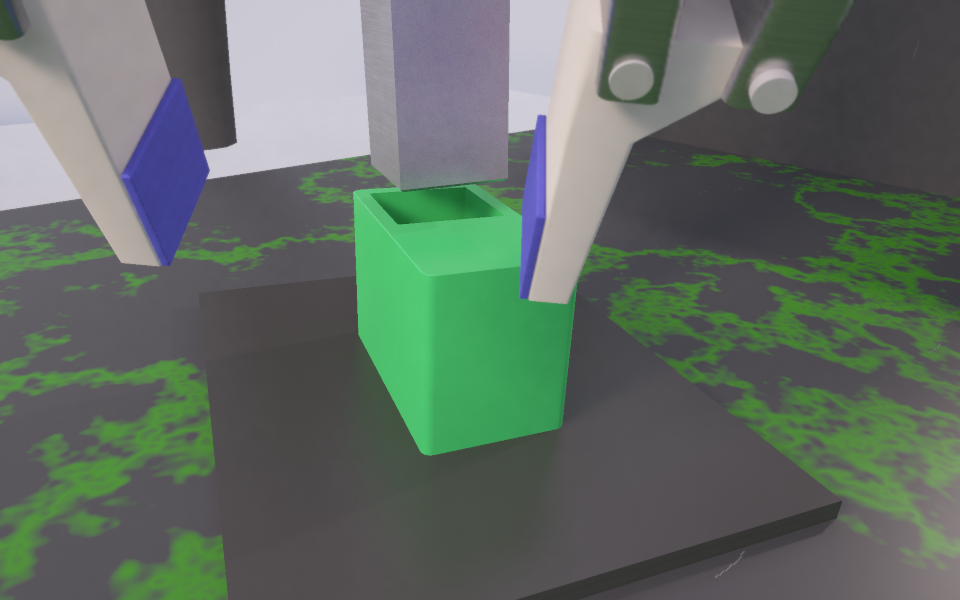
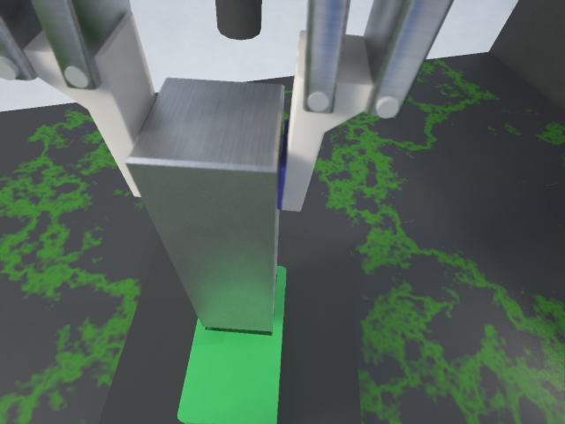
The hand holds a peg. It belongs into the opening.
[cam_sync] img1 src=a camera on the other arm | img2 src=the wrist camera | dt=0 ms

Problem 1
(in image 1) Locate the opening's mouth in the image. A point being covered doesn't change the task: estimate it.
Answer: (434, 204)
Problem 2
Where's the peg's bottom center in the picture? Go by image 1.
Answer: (437, 174)
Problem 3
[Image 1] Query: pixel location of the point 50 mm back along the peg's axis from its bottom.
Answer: (432, 20)
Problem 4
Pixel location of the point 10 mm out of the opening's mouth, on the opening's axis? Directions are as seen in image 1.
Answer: (435, 176)
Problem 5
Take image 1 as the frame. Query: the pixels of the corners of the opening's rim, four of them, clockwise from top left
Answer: (369, 193), (465, 187), (505, 215), (397, 224)
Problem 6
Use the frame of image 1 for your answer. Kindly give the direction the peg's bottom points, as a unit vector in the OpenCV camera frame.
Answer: [0.00, 0.91, 0.42]
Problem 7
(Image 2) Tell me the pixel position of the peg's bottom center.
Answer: (241, 296)
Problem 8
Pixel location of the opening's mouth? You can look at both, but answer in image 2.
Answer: (243, 300)
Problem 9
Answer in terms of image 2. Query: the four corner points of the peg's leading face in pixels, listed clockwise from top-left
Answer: (216, 267), (275, 270), (270, 330), (205, 325)
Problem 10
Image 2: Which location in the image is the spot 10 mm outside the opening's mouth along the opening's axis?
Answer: (242, 293)
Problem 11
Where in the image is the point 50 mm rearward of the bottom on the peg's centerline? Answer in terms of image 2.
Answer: (235, 252)
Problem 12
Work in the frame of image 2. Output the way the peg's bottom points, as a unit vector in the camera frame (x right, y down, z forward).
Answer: [-0.03, 0.60, 0.80]
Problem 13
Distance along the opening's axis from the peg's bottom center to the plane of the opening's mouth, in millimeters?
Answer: 11.6 mm
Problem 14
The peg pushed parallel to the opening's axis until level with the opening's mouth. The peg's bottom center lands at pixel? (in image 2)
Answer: (242, 304)
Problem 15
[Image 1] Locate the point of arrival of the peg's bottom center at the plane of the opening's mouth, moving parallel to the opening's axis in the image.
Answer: (436, 206)
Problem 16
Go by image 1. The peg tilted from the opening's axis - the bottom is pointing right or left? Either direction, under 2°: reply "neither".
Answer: right
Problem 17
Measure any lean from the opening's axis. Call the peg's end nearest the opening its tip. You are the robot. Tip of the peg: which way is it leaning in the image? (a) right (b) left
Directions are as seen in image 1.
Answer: a
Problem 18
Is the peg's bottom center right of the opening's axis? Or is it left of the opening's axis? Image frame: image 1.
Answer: right
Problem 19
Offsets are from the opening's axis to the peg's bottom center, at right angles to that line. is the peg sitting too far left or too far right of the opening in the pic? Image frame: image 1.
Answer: too far right
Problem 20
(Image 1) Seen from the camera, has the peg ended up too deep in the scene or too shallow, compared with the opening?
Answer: Too shallow
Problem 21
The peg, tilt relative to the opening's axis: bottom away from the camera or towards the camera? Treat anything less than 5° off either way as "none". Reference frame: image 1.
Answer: none
